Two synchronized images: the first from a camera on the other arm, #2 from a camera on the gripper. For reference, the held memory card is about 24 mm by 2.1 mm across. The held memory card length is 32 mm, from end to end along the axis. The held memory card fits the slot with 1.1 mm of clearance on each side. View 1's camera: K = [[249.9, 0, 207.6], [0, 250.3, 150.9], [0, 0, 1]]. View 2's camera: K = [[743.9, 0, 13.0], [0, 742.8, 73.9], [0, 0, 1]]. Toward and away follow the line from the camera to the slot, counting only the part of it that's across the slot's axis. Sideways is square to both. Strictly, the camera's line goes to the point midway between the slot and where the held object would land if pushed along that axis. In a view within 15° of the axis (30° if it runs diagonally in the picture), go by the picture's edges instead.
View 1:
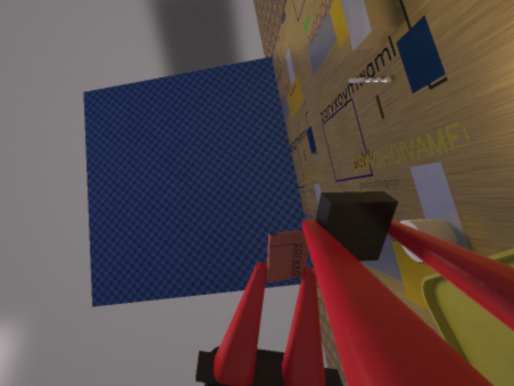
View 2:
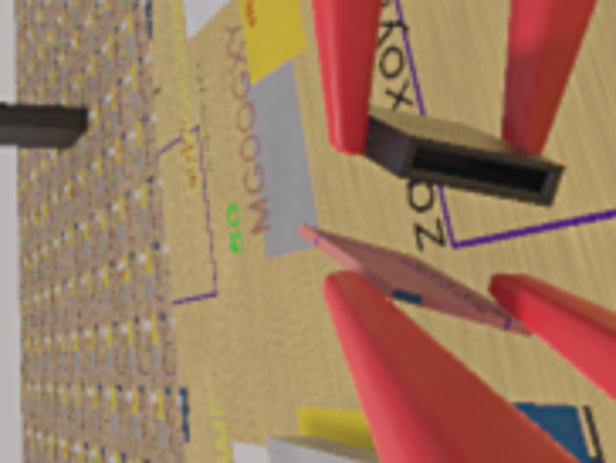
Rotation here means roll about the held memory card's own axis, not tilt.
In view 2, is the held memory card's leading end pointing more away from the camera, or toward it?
away
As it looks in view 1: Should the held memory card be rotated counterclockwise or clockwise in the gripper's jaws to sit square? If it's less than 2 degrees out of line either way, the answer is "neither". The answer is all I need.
clockwise
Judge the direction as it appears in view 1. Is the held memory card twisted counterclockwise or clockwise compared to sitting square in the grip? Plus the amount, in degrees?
16 degrees counterclockwise
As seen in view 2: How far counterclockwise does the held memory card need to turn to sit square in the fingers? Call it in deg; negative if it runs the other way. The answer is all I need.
16
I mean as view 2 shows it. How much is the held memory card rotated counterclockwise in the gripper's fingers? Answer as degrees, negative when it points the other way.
-16
